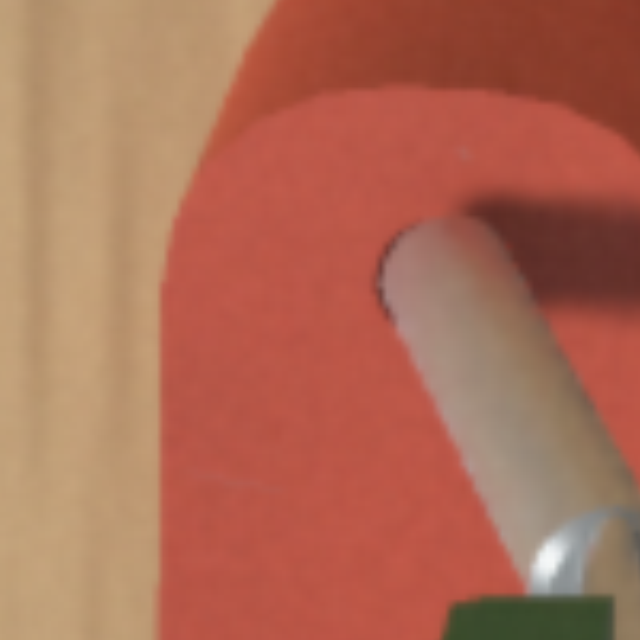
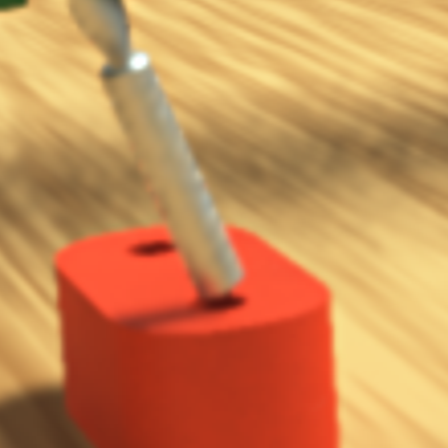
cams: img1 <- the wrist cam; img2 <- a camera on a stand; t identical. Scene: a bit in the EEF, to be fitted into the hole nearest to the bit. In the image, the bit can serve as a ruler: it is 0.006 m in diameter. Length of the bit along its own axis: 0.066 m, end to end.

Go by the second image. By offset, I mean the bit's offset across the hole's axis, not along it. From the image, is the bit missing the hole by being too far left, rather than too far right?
No
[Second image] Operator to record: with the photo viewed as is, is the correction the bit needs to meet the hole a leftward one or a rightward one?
Leftward
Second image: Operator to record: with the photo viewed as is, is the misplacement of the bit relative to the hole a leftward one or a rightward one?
Rightward
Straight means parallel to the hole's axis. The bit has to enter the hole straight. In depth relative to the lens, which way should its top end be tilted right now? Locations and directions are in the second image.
Away from the lens
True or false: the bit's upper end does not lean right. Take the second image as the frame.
true
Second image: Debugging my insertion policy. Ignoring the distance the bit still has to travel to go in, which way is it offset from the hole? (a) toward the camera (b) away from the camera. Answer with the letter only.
a
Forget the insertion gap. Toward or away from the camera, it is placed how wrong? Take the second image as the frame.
Too much toward the camera
